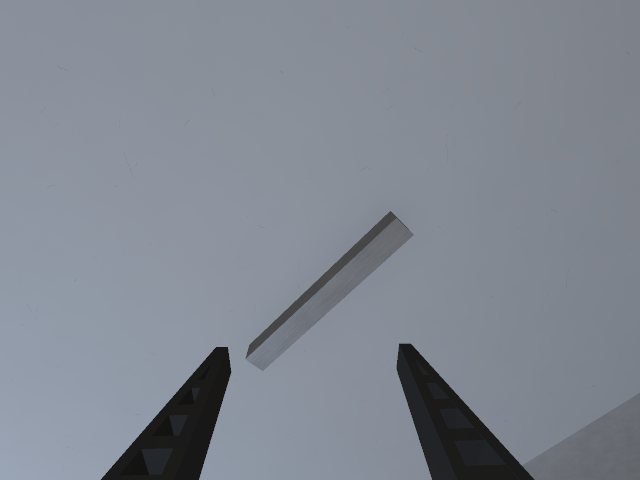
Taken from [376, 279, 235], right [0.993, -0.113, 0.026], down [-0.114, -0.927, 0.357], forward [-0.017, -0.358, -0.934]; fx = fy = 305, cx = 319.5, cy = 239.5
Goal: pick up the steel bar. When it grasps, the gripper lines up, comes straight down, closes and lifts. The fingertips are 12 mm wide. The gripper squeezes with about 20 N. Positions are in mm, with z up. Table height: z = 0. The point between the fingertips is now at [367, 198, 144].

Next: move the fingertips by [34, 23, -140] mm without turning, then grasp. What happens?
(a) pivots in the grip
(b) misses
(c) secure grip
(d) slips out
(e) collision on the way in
b
